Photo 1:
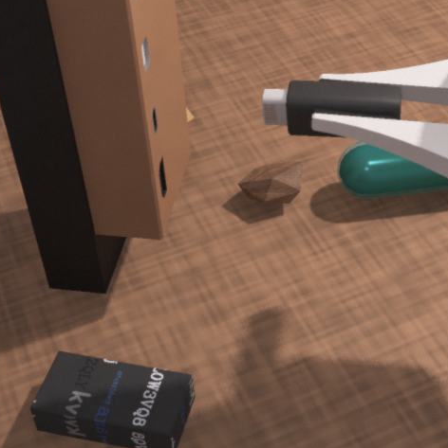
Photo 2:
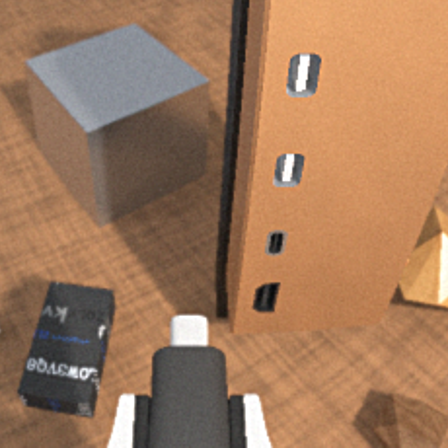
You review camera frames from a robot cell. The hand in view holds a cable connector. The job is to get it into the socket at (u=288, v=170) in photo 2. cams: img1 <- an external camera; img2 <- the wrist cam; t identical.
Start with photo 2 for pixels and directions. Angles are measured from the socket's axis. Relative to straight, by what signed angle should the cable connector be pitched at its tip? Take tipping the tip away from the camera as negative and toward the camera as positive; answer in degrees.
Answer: +3°

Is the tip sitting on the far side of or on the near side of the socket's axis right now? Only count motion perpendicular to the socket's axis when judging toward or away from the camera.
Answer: near side

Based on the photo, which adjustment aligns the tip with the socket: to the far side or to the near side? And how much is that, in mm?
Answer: far side, 3.4 mm

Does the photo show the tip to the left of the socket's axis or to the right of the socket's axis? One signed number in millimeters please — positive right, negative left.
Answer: -22.1

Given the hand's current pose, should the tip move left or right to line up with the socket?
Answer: right
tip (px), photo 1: (264, 106)
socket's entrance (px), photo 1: (145, 54)
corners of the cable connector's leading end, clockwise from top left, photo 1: (264, 86), (267, 114), (264, 127), (261, 99)
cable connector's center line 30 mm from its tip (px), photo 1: (367, 110)
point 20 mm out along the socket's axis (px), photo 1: (208, 58)
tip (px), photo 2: (188, 330)
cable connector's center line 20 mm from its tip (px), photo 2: (189, 432)
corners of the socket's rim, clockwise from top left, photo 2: (277, 154), (305, 153), (299, 186), (272, 187)
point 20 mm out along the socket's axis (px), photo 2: (301, 239)
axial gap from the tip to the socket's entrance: 40.9 mm
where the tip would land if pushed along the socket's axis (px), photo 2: (188, 170)
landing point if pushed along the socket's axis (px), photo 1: (127, 96)
